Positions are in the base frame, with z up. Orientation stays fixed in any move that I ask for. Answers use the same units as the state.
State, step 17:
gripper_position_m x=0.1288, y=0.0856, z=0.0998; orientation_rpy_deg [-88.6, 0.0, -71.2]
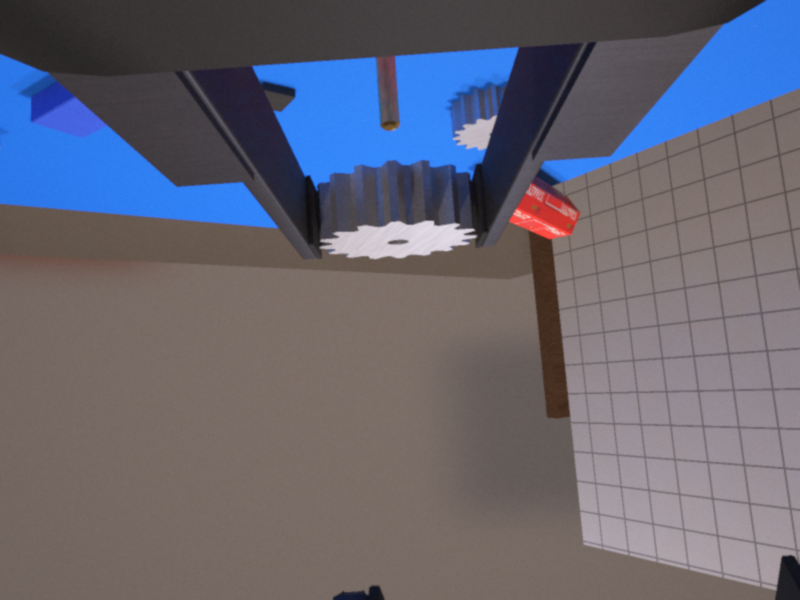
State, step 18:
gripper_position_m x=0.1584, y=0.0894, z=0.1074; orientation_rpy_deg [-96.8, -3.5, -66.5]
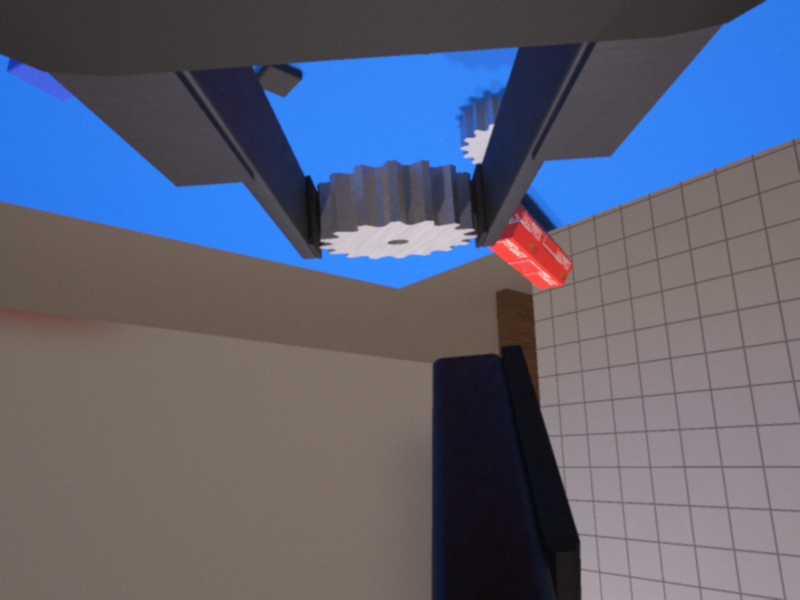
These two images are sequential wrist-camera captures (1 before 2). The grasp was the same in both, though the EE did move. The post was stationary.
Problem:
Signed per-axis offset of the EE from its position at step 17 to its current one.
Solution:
x=0.0296, y=0.0038, z=0.0076
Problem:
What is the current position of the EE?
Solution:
x=0.1584, y=0.0894, z=0.1074
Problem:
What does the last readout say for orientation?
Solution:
[-96.8, -3.5, -66.5]
